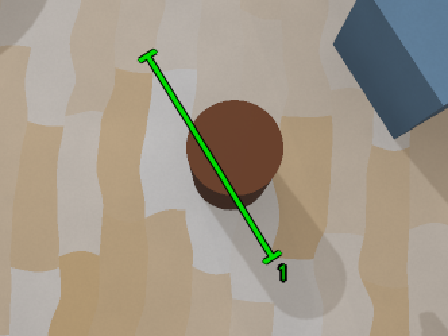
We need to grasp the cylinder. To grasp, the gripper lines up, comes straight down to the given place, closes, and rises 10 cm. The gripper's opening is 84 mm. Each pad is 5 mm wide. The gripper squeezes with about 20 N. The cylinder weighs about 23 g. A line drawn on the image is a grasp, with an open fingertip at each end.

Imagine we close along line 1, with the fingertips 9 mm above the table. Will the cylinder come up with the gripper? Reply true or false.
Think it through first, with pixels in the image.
Open fingertips: (147, 55) and (272, 257)
Way in: clear.
The fingers overlap it by 33 mm from their tips.
Width at the pads: 26 mm
Once gripped, the pads press on it about 30° from head-on.
Weight: about 23 g
Center of mass: (232, 161), 4 mm horizontally from the middle of where it's gripped
The pads can hold that.
Answer: true
